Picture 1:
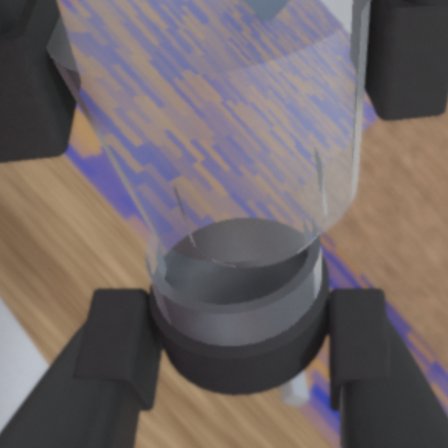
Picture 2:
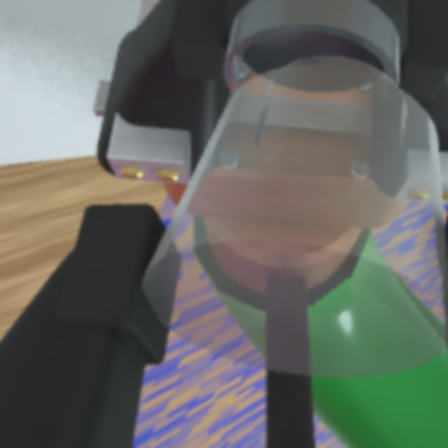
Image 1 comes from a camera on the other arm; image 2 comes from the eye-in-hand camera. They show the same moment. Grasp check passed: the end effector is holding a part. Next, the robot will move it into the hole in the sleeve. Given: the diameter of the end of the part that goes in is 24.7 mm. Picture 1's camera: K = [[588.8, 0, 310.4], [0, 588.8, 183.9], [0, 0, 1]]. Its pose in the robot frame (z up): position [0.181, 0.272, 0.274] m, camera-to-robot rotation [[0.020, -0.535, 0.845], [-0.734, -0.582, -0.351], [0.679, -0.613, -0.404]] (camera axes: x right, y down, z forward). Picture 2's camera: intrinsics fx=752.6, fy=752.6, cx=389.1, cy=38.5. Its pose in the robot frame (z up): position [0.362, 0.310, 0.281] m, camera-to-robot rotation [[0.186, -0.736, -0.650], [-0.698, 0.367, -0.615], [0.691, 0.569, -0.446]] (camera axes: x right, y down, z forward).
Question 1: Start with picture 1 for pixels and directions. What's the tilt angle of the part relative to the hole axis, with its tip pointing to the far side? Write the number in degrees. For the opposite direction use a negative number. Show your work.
If it were straight, the part would be seen about 46° from end-on
It's seen about 50° from end-on
Its rear end leans 50 - 46 = 4° to the far side, so its tip points to the near side
=> -4

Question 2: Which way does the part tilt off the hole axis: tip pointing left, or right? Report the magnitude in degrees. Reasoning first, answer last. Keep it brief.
Tip at [258, 219]
30 mm back along its center line: [224, 67]
If it were straight, that would be at [241, 70]
The difference has a component of 16.3 px left
At about 6.91 px/mm, that's 16.3 / 6.91 = 2.4 mm
Its rear end leans asin(2.4 / 30) = 5° that way, so its tip points right
=> Right, 5°

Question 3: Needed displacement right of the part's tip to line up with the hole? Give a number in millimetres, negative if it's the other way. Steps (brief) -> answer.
Tip at [258, 219], hole at [234, 242]
Gap along the axis ≈ 4.4 mm
Pushed straight in, it lands at [260, 237]
Its miss has a component of 27.2 px right
Scale that way ≈ 5.54 px/mm
Offset = 27.2 / 5.54 = 4.9 mm
=> -4.9

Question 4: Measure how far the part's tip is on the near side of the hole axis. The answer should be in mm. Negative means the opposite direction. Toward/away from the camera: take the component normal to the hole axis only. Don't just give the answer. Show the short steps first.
Picture 1: tip at [258, 219], hole at [234, 242]
Picture 2: tip at [337, 100], hole at [312, 81]
Let g be the gap along the axis, d the offset away from picture 1's camera, and s the offset to the right in picture 1
s ≈ 4.9 mm
In picture 1 it looks 3.2 mm out along the axis: 0.7 g + 0.71 d - 0.02 s = 3.2
In picture 2 it looks 2.9 mm out along the axis: 0.8 g - 0.59 d - 0.09 s = 2.9
Solving: g = 4.4 mm, d = 0.3 mm
=> -0.3

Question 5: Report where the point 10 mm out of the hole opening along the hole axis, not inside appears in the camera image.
[227, 202]

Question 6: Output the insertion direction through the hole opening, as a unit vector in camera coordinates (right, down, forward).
[0.02, 0.76, 0.65]

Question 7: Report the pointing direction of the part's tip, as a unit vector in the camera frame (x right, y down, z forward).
[0.11, 0.78, 0.61]

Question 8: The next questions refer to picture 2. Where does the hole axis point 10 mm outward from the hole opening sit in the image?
[307, 127]

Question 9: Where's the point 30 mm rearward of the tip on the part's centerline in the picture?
[308, 255]

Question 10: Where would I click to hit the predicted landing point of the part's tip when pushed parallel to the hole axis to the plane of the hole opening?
[339, 80]
